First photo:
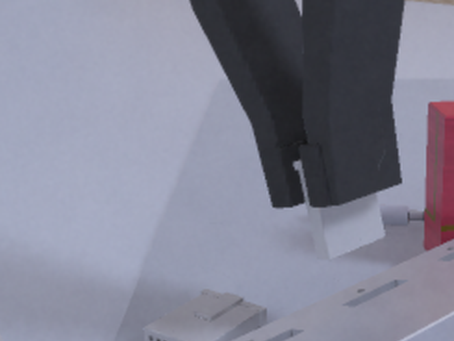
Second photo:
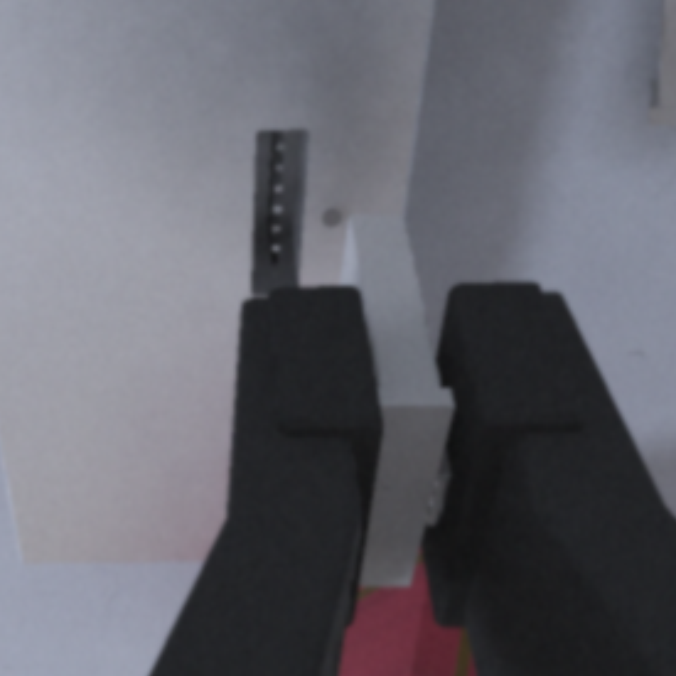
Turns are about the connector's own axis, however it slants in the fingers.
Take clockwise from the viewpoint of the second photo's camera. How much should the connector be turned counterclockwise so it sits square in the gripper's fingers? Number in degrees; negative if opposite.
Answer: 2

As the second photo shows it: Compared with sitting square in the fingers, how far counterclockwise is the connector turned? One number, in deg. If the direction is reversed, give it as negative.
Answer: -2
